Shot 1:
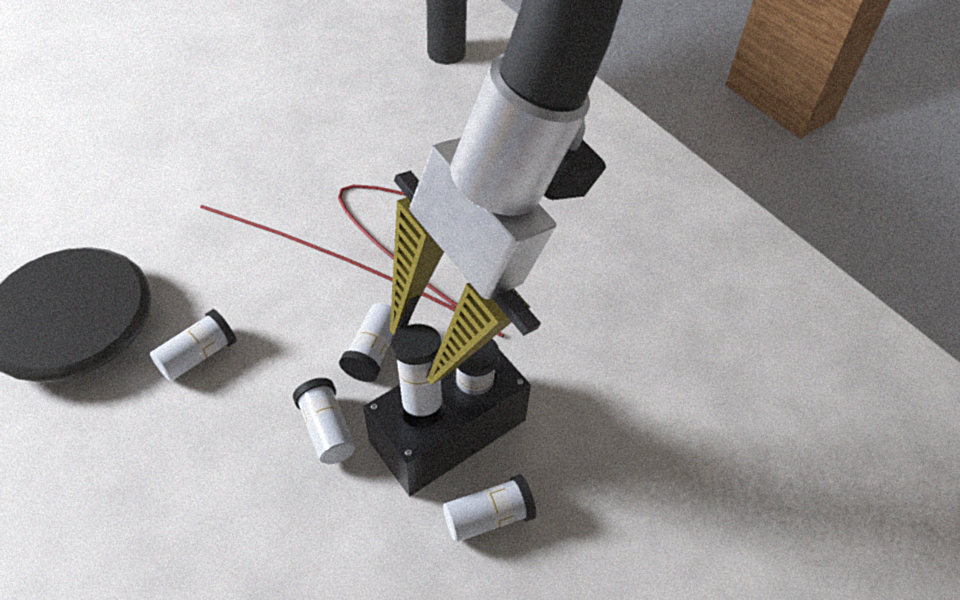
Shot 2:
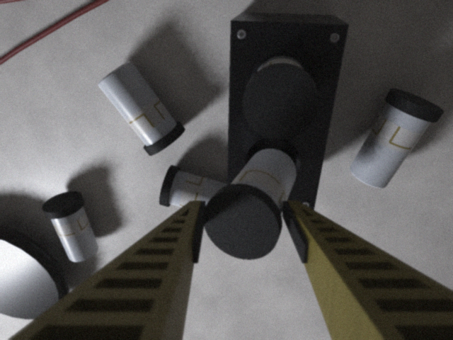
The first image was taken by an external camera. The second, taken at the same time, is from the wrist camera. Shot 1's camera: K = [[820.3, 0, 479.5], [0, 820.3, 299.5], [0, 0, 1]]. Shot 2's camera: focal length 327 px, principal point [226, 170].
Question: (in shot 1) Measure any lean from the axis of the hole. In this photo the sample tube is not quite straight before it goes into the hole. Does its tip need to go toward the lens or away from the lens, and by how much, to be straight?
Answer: Away from the lens, 13°
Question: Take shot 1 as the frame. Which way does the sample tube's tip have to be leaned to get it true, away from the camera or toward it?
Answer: Away
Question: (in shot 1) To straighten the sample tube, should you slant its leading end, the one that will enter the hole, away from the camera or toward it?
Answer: away
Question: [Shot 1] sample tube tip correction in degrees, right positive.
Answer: -2
